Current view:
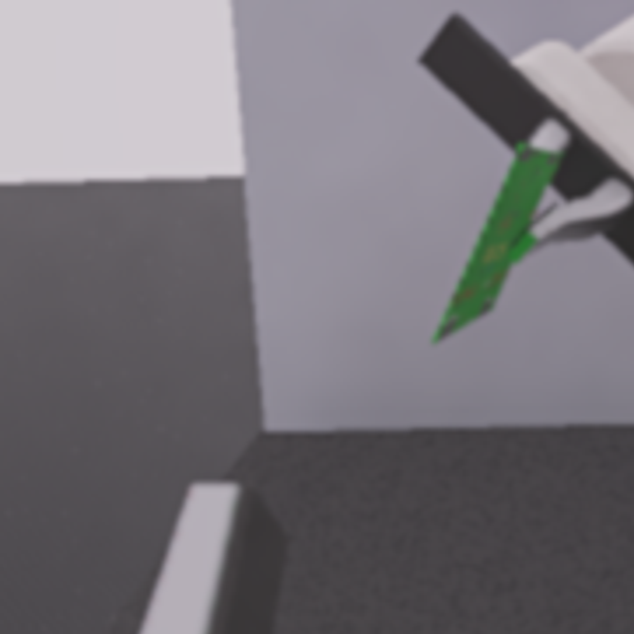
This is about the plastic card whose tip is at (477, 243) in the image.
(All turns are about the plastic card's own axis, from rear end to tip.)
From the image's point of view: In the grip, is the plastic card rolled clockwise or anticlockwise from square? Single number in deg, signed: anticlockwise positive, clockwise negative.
19
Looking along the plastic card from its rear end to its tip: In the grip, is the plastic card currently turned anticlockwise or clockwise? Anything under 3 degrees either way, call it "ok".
Clockwise
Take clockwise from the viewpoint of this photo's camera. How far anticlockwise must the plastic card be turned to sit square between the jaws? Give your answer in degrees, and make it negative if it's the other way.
-19
